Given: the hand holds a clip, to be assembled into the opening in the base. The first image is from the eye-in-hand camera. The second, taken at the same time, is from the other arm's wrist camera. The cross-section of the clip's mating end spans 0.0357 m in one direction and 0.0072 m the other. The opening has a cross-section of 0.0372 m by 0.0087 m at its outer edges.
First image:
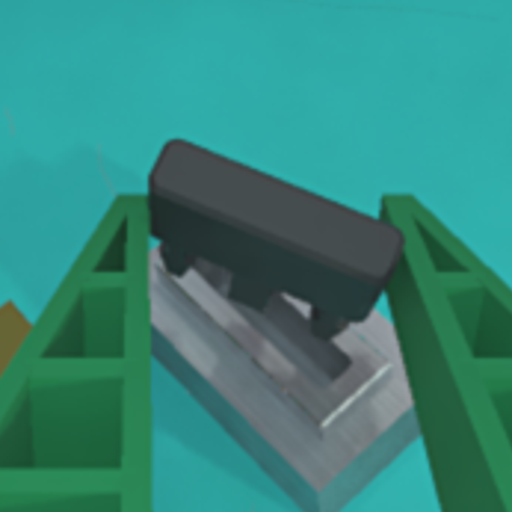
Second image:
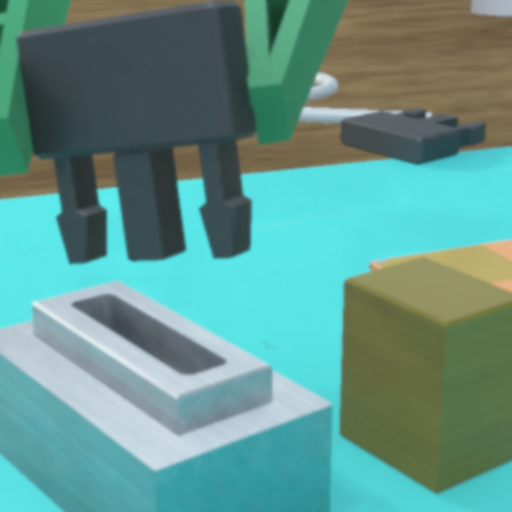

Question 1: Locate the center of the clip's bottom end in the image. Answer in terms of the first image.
(252,289)
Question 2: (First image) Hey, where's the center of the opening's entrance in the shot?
(268,311)
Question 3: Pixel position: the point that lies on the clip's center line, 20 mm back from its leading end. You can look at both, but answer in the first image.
(263,251)
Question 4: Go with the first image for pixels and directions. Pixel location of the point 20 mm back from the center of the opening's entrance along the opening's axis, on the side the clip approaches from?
(262,259)
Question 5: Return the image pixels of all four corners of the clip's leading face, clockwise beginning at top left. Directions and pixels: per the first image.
(179,238), (343,307), (329,343), (163,271)
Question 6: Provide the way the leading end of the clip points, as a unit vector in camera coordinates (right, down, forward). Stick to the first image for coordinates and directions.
[0.00, 0.43, 0.90]
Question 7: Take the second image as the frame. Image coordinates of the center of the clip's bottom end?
(157,257)
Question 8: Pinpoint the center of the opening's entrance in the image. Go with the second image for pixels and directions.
(144,331)
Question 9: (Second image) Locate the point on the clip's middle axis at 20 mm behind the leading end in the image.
(141,137)
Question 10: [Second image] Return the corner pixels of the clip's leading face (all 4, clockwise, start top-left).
(67,264), (92,256), (252,249), (230,258)
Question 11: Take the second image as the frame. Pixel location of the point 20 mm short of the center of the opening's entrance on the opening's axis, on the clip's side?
(141,217)
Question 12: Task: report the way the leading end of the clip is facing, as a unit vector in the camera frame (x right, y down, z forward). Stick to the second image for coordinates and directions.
[0.12, 0.98, 0.13]
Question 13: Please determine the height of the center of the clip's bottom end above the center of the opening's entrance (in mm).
13
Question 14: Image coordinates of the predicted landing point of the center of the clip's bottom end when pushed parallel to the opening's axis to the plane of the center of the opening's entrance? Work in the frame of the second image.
(159,327)
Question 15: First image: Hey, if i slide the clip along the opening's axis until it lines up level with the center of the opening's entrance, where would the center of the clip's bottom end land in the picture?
(257,321)
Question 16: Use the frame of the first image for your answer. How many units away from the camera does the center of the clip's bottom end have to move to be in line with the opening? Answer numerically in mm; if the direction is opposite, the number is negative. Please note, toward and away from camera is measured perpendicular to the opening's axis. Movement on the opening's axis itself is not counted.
+2
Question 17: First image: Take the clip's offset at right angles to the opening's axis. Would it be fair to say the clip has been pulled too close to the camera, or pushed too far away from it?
pulled
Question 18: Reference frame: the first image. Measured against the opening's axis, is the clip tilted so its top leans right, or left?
right
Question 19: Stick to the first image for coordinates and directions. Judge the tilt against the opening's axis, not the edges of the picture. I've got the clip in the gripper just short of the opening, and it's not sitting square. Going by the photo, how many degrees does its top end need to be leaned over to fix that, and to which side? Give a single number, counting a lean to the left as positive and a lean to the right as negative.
7°
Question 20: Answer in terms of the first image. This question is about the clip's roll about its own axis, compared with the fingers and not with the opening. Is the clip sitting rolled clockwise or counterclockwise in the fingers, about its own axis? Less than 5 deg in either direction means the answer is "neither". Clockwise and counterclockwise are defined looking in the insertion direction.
clockwise
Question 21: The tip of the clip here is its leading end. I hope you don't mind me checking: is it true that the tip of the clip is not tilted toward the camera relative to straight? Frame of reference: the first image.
Yes
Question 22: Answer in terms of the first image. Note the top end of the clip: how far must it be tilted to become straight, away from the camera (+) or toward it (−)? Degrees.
11°
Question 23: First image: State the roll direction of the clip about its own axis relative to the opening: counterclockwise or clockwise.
counterclockwise
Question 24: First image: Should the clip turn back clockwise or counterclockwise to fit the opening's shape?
clockwise
